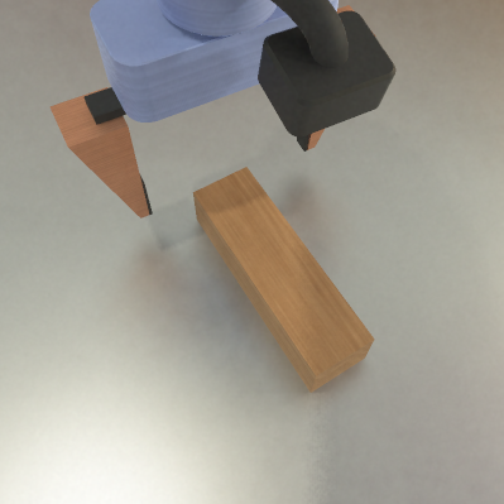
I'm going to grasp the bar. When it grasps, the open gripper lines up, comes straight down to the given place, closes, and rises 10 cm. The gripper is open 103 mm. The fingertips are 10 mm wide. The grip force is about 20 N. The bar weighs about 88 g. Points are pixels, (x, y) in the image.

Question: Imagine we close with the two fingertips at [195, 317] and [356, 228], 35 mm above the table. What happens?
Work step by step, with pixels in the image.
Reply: Way in: clear.
Between the pads: nothing. They close 4 mm short of it.
Answer: The fingers miss it, and close on air.
